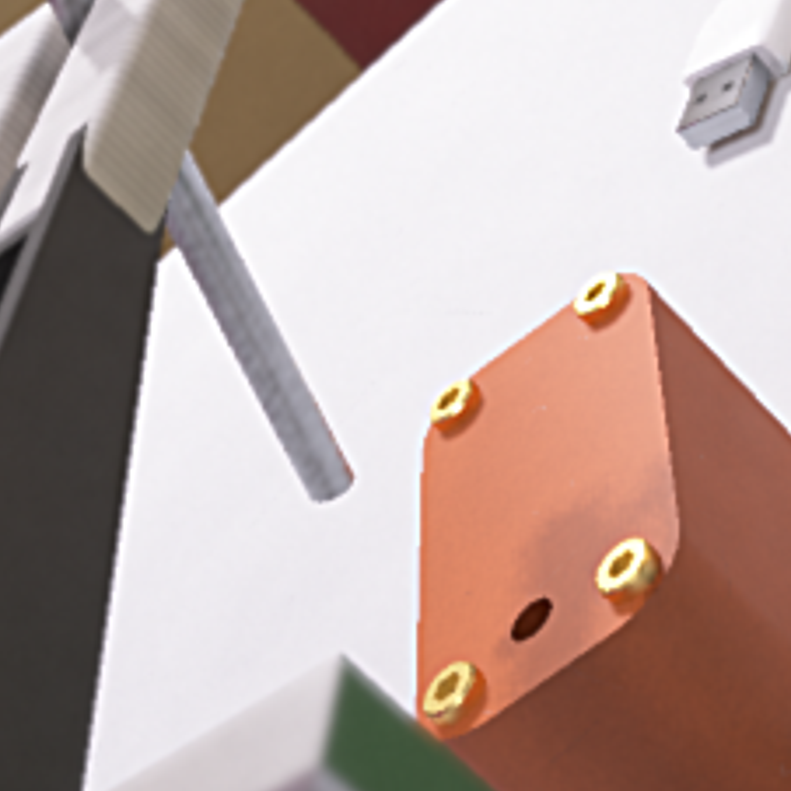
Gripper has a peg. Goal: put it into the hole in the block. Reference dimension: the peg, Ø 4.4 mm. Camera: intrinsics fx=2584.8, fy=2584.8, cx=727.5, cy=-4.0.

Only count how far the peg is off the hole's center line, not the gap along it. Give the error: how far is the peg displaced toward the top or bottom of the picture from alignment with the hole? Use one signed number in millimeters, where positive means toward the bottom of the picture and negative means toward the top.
+3.5 mm
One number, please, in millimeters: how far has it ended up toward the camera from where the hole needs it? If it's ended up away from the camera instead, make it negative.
+4.5 mm
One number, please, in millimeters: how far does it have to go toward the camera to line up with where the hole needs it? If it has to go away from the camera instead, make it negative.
-4.5 mm
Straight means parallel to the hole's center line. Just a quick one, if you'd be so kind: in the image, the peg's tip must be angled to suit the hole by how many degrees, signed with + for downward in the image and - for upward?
-16°
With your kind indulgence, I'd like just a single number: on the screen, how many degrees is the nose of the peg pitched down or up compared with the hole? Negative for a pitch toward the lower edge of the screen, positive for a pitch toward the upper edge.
-16°
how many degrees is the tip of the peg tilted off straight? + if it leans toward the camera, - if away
-11°
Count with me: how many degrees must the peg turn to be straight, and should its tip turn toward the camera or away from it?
11 degrees, toward the camera.
